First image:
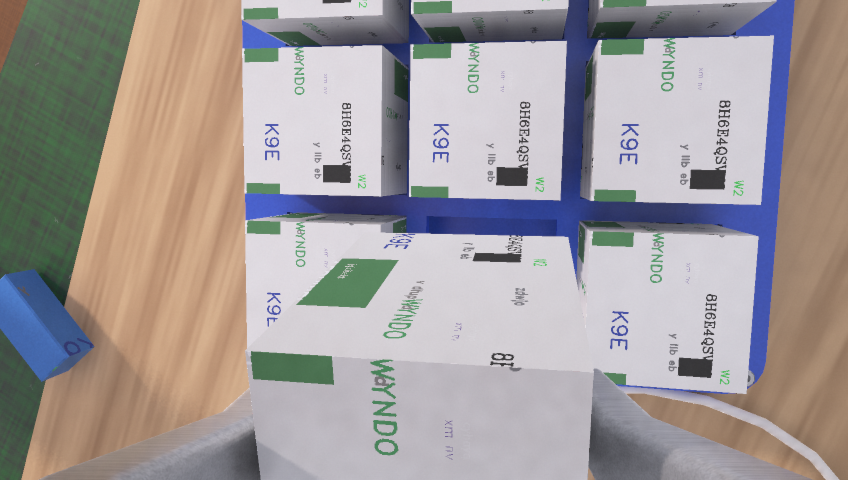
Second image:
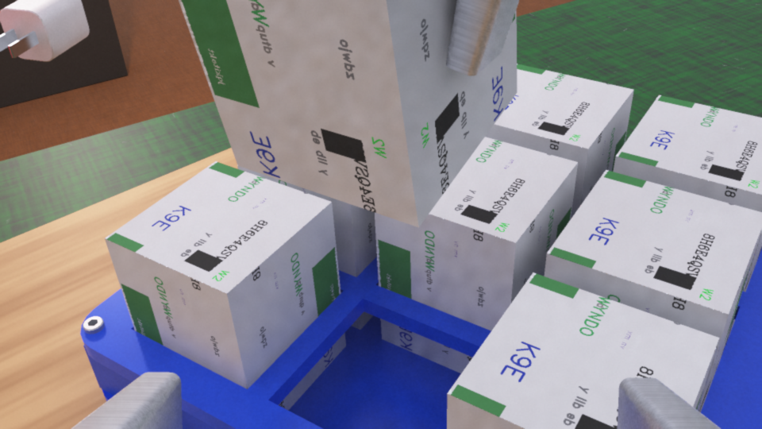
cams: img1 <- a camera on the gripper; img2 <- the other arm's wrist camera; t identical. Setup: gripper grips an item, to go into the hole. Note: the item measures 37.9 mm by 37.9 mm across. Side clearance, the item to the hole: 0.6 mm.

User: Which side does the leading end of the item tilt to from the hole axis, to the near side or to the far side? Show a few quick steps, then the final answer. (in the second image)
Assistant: If it were straight, the item would be seen about 60° from end-on
It's seen about 51° from end-on
Its back end leans 60 - 51 = 9° to the near side, so its leading end points to the far side
Answer: Far side
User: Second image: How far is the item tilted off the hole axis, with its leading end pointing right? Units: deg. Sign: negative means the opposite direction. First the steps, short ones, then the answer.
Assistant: Leading end at [379, 128]
20 mm back along its center line: [363, 35]
If it were straight, that would be at [374, 25]
The difference has a component of 11.5 px left
At about 5.97 px/mm, that's 11.5 / 5.97 = 1.9 mm
Its back end leans asin(1.9 / 20) = 5° that way, so its leading end points right
Answer: 5
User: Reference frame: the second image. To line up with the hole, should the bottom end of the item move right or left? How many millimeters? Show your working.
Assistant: Leading end at [379, 128], hole at [386, 376]
Gap along the axis ≈ 65.3 mm
Pushed straight in, it lands at [391, 370]
Its miss has a component of 5.9 px right
Scale that way ≈ 4.26 px/mm
Offset = 5.9 / 4.26 = 1.4 mm
Answer: Left, 1.4 mm
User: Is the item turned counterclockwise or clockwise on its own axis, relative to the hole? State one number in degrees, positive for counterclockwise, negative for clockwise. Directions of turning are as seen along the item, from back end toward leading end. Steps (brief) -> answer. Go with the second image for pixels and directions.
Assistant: Across its leading end, its midline runs from [297, 105] to [471, 154]
Matched to the hole, that would run from [298, 105] to [471, 155]
So it's rolled about 1° counterclockwise
Answer: 1
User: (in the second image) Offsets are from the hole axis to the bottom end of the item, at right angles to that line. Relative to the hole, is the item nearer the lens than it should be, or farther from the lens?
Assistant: Farther
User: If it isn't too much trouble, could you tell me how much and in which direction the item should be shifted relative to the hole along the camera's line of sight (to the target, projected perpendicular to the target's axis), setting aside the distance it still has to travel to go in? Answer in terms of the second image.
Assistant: 1.9 mm toward the camera
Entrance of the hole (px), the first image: [488, 282]
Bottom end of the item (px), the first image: [464, 328]
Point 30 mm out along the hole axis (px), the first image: [479, 302]
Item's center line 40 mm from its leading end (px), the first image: [430, 455]
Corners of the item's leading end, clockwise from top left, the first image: [365, 232], [568, 236], [560, 420], [374, 406]
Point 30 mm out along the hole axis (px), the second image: [380, 280]
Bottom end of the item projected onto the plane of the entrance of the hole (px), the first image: [489, 274]
